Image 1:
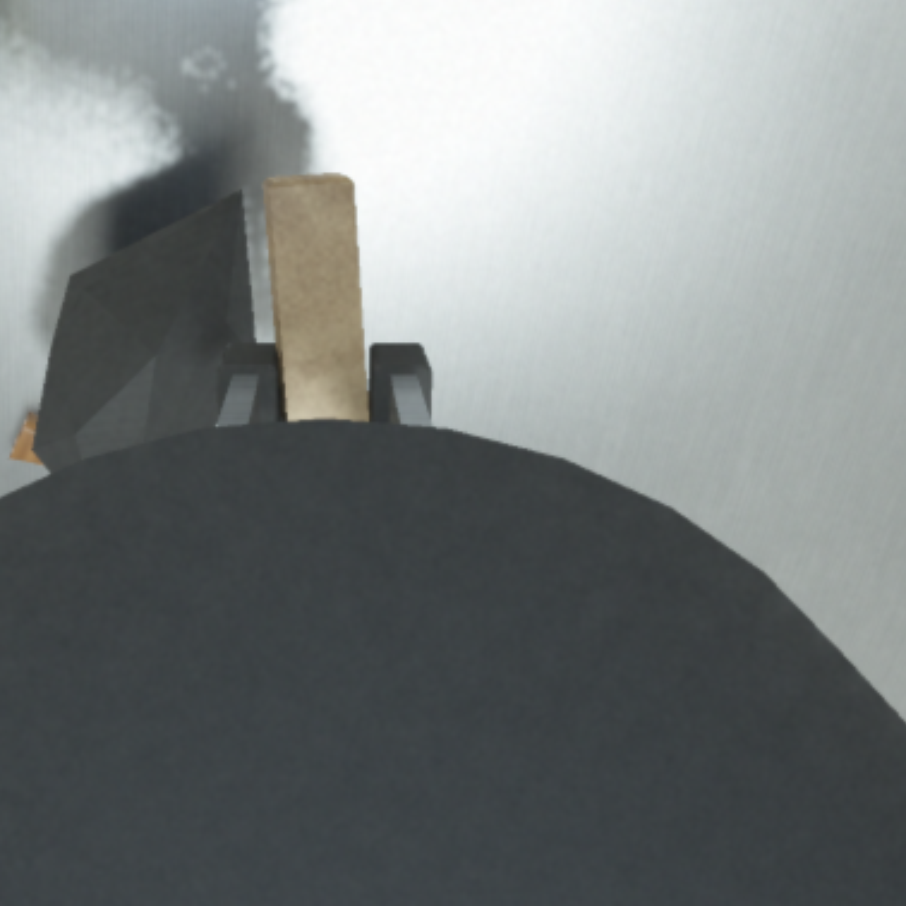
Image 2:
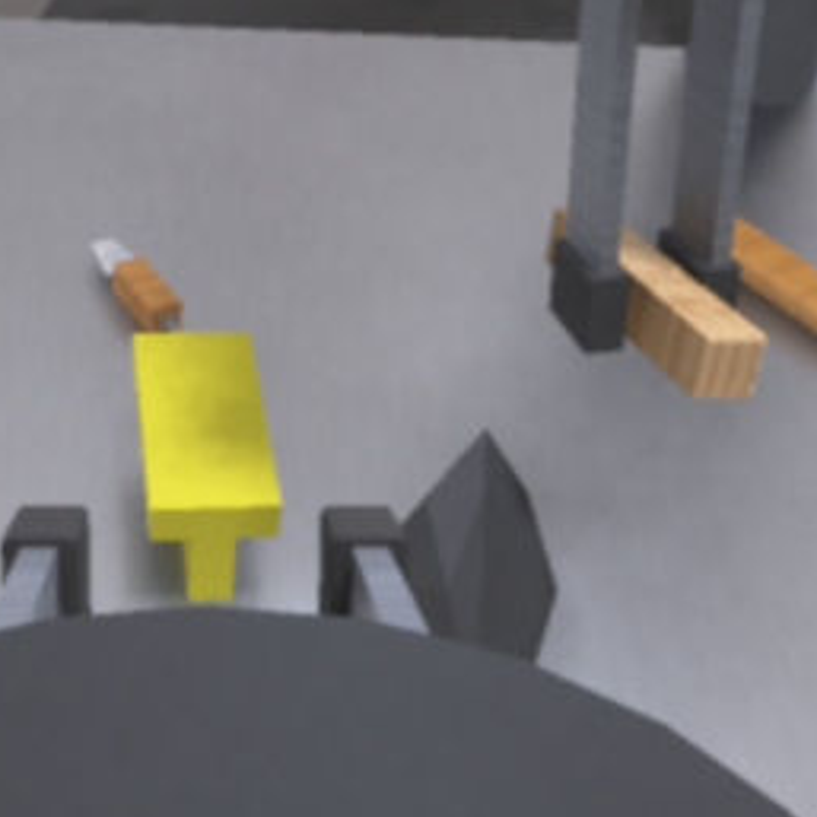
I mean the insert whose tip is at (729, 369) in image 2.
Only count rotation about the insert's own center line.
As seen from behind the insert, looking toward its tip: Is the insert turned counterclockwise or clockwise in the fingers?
Counterclockwise
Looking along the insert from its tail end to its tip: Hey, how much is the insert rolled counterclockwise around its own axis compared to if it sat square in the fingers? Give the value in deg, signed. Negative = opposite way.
8
